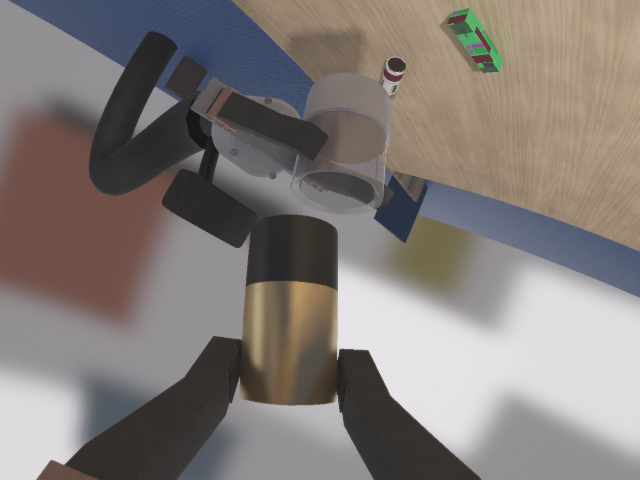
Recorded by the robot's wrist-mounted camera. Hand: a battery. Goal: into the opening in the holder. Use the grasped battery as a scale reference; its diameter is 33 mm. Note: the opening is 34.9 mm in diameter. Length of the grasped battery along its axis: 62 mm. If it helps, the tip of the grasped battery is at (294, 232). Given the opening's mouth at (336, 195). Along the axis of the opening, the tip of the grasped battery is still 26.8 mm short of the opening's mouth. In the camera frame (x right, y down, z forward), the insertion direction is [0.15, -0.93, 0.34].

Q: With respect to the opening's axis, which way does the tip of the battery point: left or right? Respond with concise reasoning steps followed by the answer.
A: Tip at (294, 232)
50 mm back along its center line: (288, 368)
If it were straight, that would be at (270, 366)
The difference has a component of 18.9 px right
At about 2.91 px/mm, that's 18.9 / 2.91 = 6.5 mm
Its back end leans asin(6.5 / 50) = 7° that way, so its tip points left
=> left
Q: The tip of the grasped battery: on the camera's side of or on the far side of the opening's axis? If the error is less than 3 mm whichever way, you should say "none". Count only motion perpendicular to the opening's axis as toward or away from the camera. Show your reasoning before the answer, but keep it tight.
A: Tip at (294, 232), opening at (336, 195)
Gap along the axis ≈ 26.8 mm
Pushed straight in, it lands at (305, 172)
Its miss has a component of 16.9 px towards the camera
Scale that way ≈ 1.13 px/mm
Offset = 16.9 / 1.13 = 15.0 mm
=> camera's side
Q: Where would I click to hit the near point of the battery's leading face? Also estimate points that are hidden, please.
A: (294, 213)
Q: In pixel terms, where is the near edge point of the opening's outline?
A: (341, 175)
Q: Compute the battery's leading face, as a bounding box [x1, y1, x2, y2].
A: [250, 213, 337, 247]
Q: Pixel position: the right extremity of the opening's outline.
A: (373, 201)
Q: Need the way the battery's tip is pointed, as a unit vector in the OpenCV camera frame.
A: [0.02, -0.93, 0.37]
